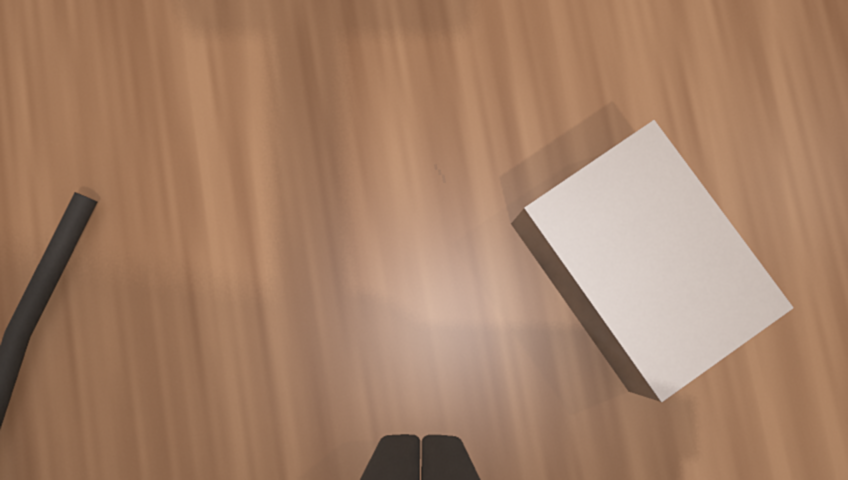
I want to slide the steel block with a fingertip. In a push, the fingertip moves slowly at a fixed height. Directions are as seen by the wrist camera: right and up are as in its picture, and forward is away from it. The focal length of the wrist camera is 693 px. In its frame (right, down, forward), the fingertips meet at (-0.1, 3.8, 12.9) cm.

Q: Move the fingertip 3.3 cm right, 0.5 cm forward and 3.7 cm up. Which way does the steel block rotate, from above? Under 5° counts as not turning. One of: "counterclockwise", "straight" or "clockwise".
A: clockwise
